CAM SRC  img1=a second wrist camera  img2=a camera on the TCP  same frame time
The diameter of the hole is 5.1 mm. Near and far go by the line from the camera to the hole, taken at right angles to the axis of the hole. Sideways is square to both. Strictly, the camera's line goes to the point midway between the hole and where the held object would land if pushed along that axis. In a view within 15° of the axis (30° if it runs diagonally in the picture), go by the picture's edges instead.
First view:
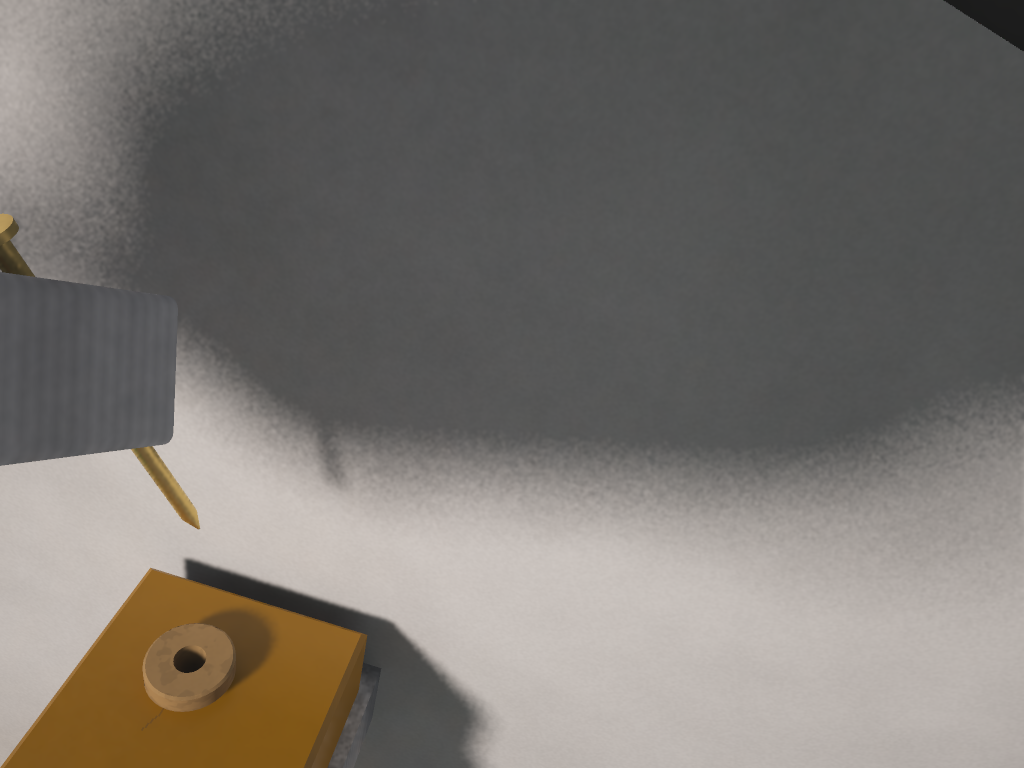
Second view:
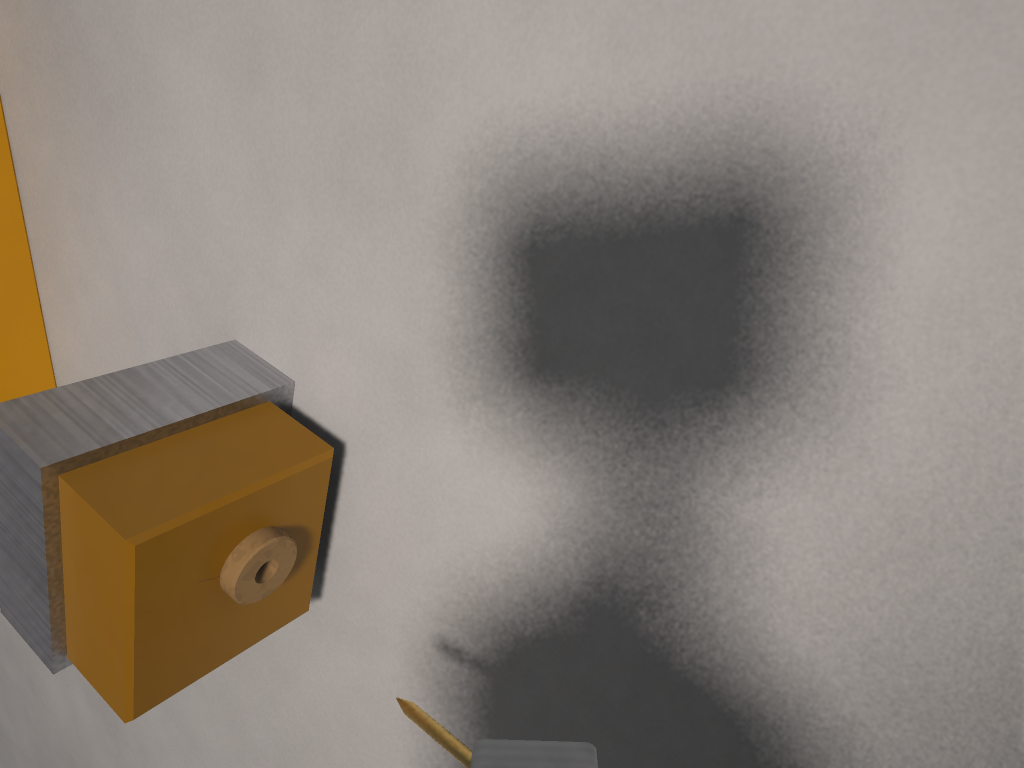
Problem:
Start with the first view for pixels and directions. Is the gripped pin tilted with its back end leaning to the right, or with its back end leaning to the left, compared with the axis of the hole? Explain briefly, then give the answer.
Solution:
Leading end at (199, 528)
30 mm back along its center line: (89, 374)
If it were straight, that would be at (190, 357)
The difference has a component of 101.9 px to the left
At about 9.61 px/mm, that's 101.9 / 9.61 = 10.6 mm
Its back end leans asin(10.6 / 30) = 21° that way, so its leading end points to the right
So: left

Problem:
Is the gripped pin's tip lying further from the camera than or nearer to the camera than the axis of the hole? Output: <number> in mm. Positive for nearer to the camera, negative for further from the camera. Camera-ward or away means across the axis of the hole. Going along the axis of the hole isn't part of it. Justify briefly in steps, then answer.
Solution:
The first view: leading end at (199, 528), hole at (189, 658)
The second view: leading end at (397, 698), hole at (266, 571)
Let g be the gap along the axis, d the offset away from the first view's camera, and s the offset to the right in the first view
s ≈ 2.4 mm
In the first view it looks 16.9 mm out along the axis: 0.55 g + 0.84 d - 0.01 s = 16.9
In the second view it looks 29.4 mm out along the axis: 0.85 g + 0.03 d + 0.52 s = 29.4
Solving: g = 33.2 mm, d = -1.6 mm
So: +1.6

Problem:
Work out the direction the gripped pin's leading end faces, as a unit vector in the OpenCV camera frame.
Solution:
[0.14, 0.71, 0.69]

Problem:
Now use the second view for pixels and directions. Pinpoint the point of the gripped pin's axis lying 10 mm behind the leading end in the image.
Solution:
(435, 730)

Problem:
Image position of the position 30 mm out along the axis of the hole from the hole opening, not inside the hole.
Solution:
(385, 675)

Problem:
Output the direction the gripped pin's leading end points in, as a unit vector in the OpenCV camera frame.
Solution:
[-0.69, -0.22, 0.69]

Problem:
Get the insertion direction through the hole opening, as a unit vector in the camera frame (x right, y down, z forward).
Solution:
[-0.77, -0.46, 0.44]

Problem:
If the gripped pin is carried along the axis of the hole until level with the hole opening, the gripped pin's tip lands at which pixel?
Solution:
(266, 582)

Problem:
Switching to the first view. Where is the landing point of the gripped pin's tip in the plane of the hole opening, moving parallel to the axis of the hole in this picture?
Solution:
(205, 662)

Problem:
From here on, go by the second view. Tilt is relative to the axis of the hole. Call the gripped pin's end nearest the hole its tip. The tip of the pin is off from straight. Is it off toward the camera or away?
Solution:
away

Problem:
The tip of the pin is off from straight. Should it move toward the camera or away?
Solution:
toward
